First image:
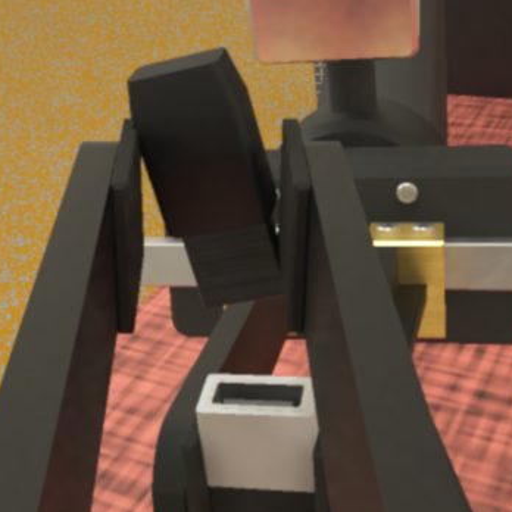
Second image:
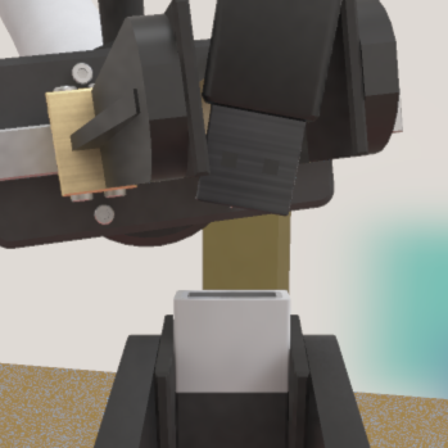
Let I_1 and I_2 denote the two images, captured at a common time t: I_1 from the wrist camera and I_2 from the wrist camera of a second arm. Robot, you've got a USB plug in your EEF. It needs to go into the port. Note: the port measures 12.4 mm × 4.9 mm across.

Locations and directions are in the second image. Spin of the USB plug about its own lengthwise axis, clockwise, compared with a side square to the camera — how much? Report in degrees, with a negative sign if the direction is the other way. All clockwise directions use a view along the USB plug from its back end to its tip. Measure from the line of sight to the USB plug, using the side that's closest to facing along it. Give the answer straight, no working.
-2.7
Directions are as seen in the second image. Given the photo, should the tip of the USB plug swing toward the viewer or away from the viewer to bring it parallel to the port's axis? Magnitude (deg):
toward, 0.9°
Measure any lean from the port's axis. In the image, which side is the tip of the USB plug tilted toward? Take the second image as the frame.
Left
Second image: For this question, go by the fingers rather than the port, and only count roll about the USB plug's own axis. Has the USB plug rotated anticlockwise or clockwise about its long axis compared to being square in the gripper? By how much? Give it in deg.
clockwise, 11.3°
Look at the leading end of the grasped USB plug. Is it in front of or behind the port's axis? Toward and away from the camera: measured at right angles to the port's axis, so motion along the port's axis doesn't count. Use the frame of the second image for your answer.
in front
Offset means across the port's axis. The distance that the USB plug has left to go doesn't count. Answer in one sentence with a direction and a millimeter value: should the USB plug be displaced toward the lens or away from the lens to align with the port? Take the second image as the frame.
It should be displaced 6.0 mm away from the lens.
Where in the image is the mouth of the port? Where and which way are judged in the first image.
[258, 394]
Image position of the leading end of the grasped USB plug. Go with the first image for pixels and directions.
[248, 294]
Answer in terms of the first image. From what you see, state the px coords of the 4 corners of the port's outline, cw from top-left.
[218, 382], [304, 385], [300, 407], [210, 404]
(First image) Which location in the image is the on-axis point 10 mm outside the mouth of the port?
[251, 334]
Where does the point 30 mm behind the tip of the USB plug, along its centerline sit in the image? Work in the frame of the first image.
[185, 94]
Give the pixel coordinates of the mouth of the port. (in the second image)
[231, 294]
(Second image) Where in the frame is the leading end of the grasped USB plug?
[241, 207]
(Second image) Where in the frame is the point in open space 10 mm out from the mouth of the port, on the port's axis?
[231, 222]
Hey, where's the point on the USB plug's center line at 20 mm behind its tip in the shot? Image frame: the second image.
[270, 45]
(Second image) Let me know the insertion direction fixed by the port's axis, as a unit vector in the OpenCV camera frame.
[0.00, 0.97, 0.25]
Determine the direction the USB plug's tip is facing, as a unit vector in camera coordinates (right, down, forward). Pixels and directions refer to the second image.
[-0.17, 0.95, 0.26]
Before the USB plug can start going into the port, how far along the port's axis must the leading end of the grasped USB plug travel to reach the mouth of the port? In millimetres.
12.4 mm
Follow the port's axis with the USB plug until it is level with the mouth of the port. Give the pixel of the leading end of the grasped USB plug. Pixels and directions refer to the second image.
[241, 302]
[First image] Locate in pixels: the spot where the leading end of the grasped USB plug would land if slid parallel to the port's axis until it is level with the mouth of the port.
[256, 368]
